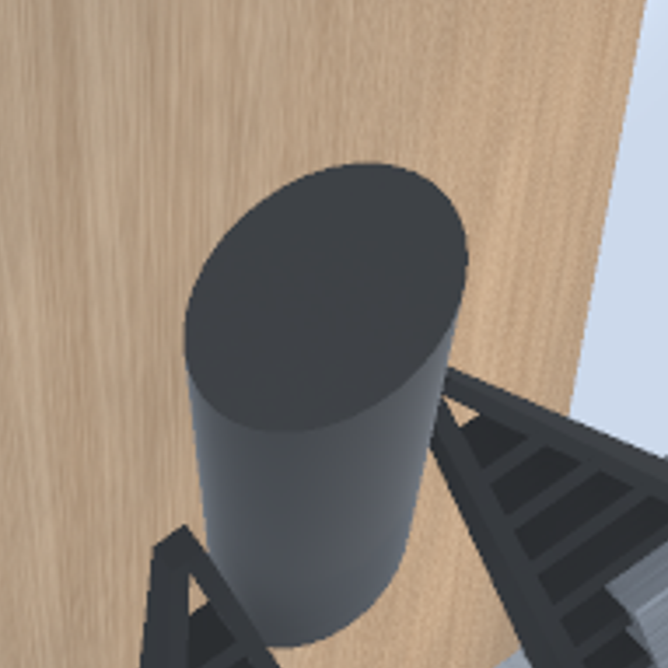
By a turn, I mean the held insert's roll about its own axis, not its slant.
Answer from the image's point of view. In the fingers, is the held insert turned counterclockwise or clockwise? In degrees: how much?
Counterclockwise, 13°
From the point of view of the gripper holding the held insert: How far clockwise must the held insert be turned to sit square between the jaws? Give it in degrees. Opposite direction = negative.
-13
